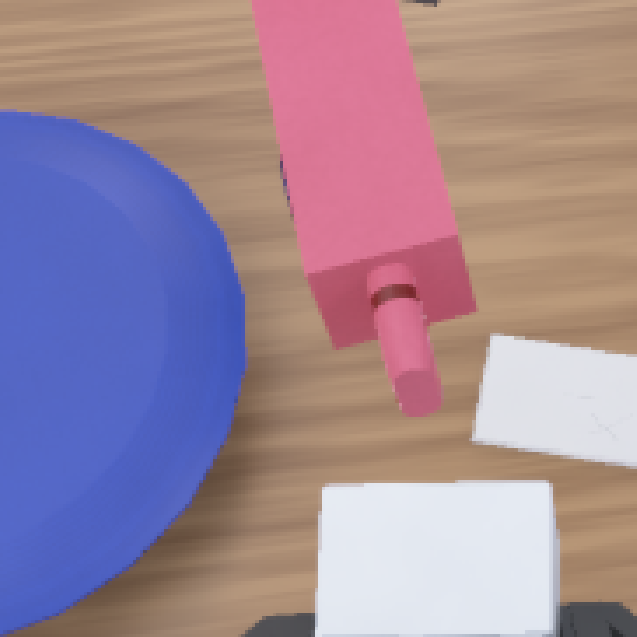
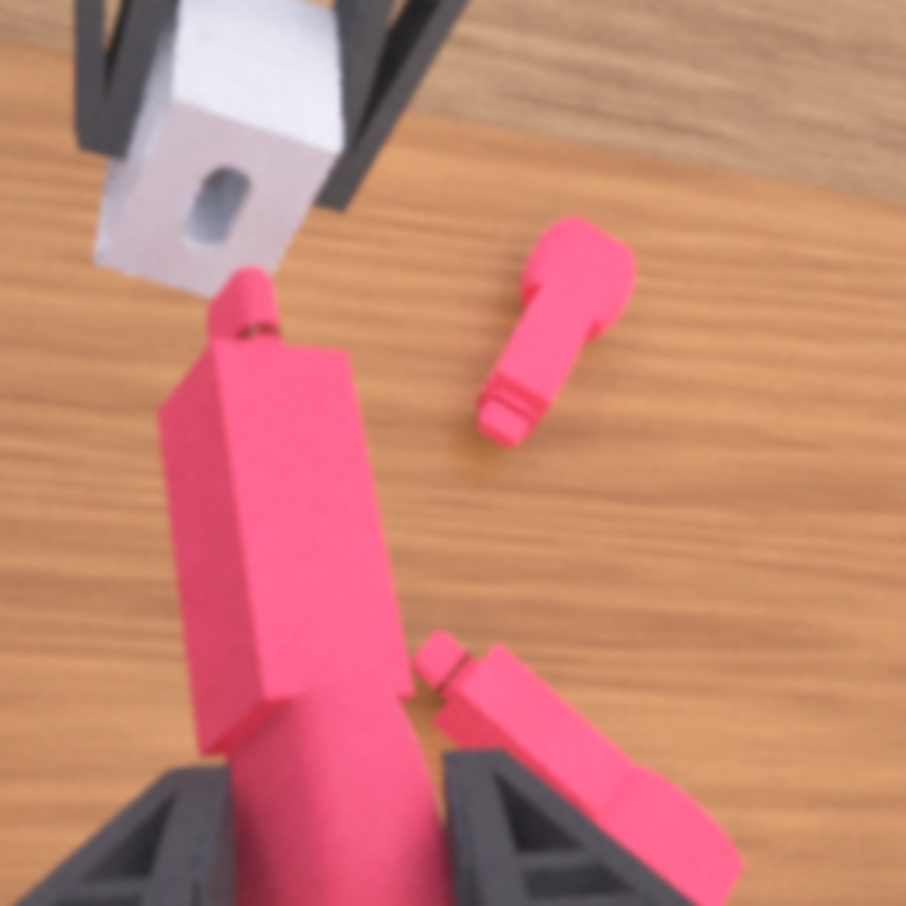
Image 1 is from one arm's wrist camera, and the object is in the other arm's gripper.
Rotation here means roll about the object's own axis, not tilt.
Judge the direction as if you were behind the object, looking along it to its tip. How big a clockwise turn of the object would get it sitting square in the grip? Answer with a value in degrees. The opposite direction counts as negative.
-28
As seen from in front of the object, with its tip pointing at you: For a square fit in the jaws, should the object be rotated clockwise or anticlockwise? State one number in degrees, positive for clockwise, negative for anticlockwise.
28
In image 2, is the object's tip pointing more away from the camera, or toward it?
away
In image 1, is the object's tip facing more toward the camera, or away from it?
toward
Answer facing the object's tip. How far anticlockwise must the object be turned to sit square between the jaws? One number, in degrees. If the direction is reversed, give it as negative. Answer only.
-28
